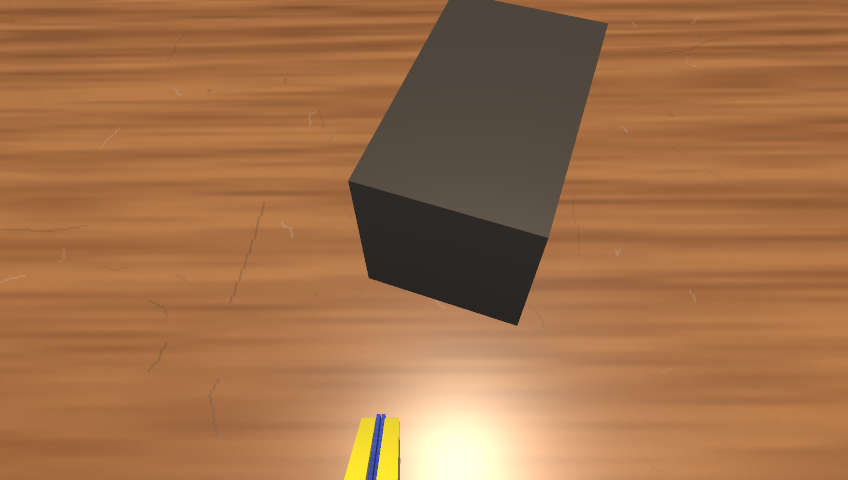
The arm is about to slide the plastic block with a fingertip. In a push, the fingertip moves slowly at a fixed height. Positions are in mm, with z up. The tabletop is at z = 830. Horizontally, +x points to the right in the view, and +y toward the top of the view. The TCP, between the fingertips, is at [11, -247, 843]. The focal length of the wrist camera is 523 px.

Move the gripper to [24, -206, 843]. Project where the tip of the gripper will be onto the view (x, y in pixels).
[440, 259]

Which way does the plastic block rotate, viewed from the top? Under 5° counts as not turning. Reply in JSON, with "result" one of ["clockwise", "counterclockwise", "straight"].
{"result": "straight"}

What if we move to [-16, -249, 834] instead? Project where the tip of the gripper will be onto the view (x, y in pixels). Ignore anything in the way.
[263, 451]

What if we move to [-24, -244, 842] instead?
[217, 417]

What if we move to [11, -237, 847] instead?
[382, 378]
